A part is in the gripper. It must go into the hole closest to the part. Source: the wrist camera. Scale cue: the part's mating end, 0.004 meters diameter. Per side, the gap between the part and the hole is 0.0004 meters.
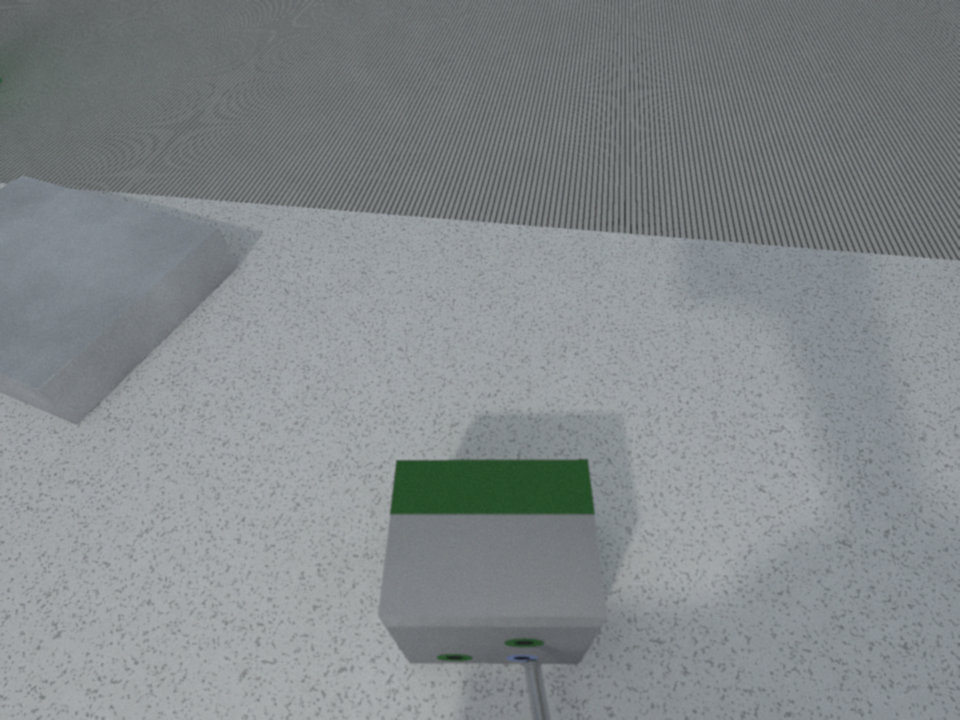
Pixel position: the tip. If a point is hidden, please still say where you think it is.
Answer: x=531, y=661
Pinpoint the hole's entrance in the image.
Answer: x=524, y=642
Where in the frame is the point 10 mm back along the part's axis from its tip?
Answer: x=539, y=709
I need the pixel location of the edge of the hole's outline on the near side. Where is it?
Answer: x=524, y=640
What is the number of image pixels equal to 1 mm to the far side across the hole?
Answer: 0.9
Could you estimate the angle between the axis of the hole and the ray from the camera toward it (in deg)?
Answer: 78 degrees
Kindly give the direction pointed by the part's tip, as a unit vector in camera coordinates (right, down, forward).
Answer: [-0.12, -0.67, 0.73]
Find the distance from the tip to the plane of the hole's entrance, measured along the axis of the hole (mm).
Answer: 4 mm
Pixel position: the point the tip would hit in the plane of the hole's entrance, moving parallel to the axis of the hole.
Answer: x=530, y=641
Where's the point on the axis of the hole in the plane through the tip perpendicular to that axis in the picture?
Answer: x=525, y=662
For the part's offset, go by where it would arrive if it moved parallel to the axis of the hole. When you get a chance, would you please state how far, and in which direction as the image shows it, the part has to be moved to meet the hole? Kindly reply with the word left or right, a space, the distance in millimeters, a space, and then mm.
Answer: left 2 mm
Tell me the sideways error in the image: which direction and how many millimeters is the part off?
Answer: Right, 2 mm
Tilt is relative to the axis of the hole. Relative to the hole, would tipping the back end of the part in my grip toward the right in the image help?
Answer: No
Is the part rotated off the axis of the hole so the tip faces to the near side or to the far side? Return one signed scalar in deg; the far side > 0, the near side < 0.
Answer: 8
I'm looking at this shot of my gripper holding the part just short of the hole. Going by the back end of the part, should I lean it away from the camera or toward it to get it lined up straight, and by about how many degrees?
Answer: Away from the camera, 8°
